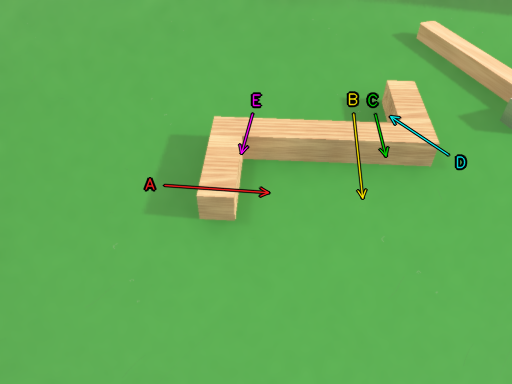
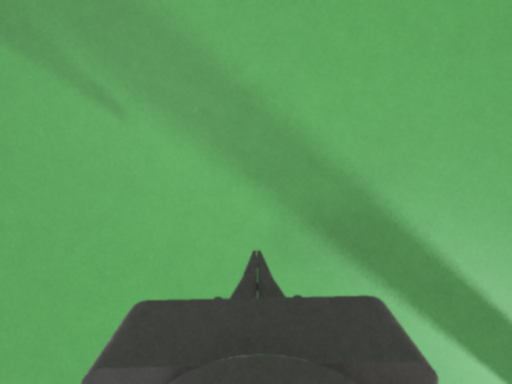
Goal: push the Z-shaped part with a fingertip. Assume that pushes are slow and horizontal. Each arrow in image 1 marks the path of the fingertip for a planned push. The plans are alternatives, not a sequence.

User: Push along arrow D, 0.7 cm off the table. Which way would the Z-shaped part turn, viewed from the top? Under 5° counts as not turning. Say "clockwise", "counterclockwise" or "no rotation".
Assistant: counterclockwise

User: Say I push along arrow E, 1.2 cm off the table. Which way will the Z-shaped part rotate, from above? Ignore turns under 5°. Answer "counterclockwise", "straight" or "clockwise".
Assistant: counterclockwise

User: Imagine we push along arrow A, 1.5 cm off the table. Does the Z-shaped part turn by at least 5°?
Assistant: Yes
